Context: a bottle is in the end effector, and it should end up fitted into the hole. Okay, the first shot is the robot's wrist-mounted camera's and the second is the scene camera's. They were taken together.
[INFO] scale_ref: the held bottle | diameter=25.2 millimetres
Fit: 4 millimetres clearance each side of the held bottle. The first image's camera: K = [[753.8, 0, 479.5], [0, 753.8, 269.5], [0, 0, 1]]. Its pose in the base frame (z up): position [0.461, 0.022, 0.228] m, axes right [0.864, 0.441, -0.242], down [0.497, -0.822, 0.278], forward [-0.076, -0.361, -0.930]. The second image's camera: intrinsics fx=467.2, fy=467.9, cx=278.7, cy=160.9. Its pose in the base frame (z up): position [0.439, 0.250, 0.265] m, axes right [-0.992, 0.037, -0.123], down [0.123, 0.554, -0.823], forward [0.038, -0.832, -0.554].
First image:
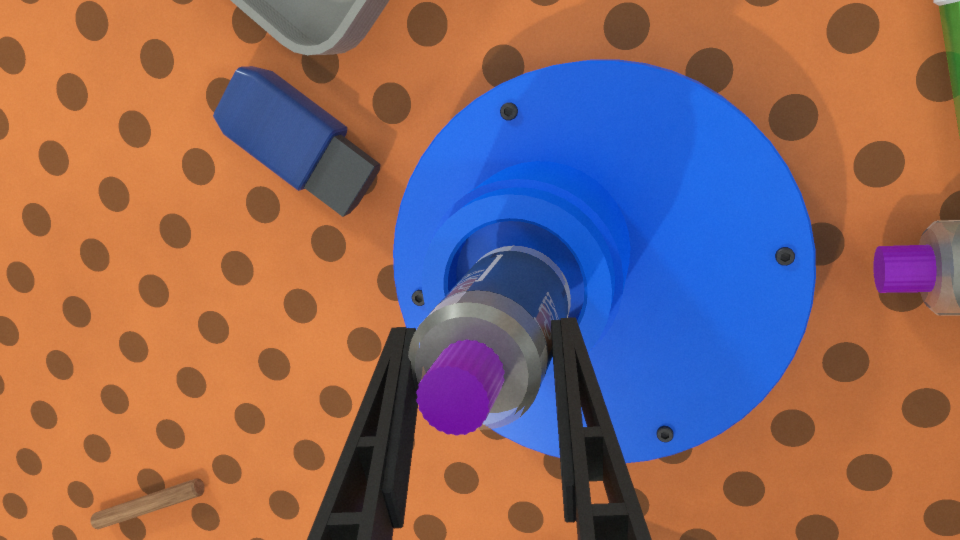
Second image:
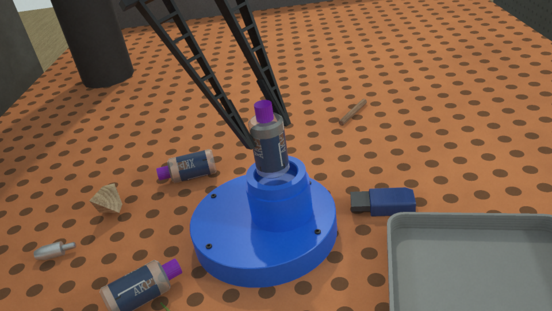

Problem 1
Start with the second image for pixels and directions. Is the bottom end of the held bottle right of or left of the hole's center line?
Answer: Left
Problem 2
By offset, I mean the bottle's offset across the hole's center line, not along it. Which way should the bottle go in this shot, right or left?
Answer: It should go right.
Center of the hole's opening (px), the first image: [513, 290]
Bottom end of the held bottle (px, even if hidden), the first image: [518, 295]
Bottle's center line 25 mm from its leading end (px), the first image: [495, 333]
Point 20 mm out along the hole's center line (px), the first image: [495, 318]
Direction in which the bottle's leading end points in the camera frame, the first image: [0.24, -0.28, 0.93]
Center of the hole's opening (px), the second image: [275, 171]
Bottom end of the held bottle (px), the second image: [273, 170]
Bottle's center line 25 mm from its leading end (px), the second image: [268, 142]
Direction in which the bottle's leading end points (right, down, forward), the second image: [0.12, 0.82, 0.55]
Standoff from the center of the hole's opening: 1.8 mm
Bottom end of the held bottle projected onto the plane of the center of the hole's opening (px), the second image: [273, 172]
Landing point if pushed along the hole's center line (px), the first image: [520, 292]
